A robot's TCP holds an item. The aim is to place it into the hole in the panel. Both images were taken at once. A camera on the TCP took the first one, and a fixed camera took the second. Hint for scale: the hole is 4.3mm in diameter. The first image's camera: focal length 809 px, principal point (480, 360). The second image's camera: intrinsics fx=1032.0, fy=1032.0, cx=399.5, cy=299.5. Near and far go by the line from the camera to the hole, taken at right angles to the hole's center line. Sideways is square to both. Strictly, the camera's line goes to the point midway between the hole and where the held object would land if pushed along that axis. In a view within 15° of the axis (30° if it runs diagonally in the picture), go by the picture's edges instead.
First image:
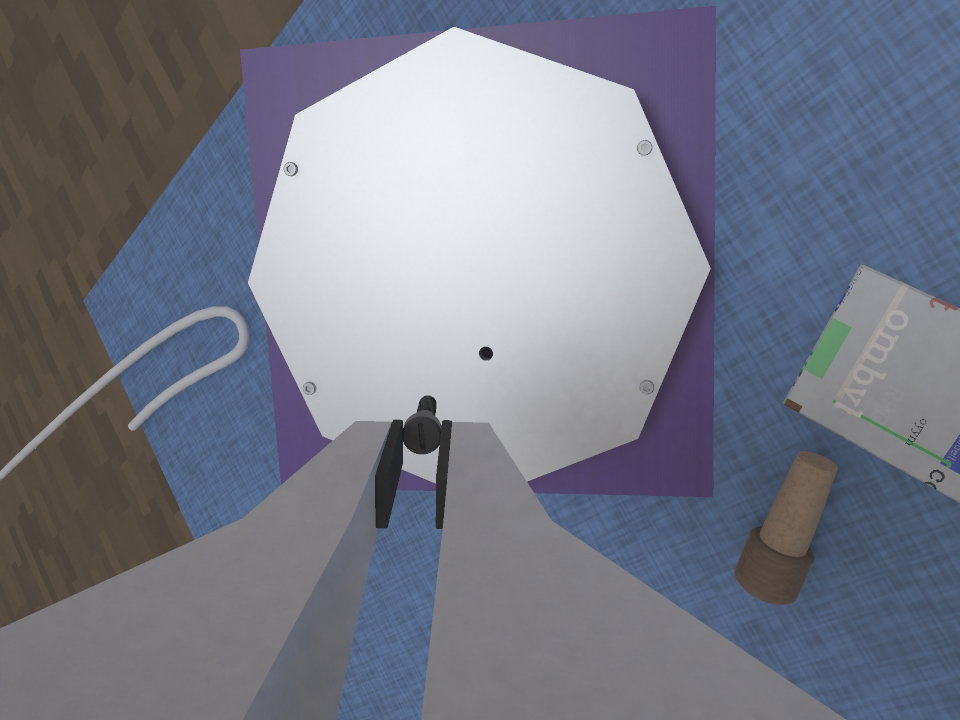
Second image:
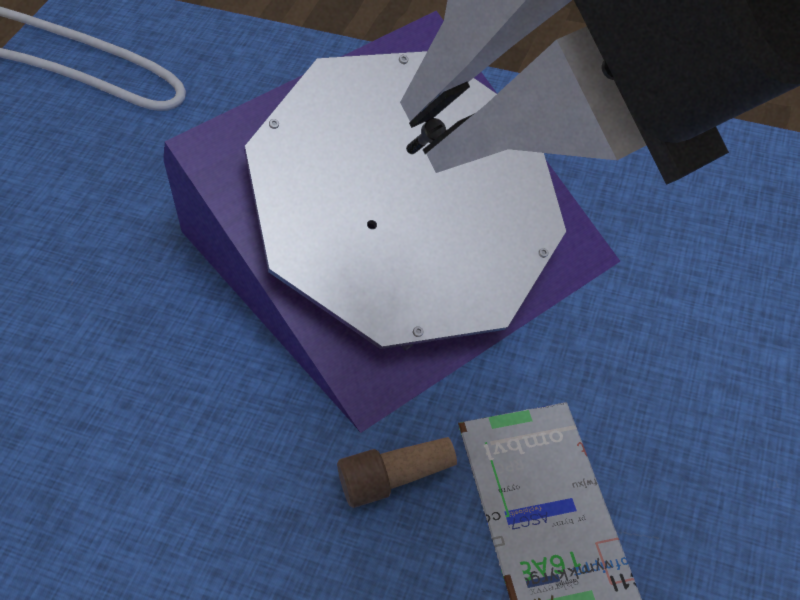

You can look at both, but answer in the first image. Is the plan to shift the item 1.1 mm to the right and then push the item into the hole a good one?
No. Swing the item's rear end 12° to the left, pivoting on its leading end. Then make that move, and slide it straight in.
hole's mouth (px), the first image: (485, 353)
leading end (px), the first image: (427, 403)
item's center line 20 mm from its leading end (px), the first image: (422, 431)
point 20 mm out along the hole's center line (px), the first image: (472, 366)
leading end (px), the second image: (411, 149)
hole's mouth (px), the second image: (371, 224)
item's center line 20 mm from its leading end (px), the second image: (432, 132)
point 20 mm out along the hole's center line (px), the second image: (383, 203)
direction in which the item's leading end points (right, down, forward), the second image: [-0.33, 0.14, 0.93]
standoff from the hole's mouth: 63.0 mm
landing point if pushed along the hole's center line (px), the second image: (370, 222)
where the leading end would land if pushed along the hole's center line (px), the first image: (482, 352)

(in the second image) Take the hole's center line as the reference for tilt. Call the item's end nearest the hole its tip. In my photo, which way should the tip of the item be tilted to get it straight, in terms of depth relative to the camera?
Toward the camera

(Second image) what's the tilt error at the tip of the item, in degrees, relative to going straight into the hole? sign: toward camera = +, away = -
-7°

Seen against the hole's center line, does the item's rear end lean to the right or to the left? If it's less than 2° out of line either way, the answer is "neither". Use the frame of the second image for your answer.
right

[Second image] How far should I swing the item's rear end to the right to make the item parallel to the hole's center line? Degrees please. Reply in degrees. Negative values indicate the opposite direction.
-9
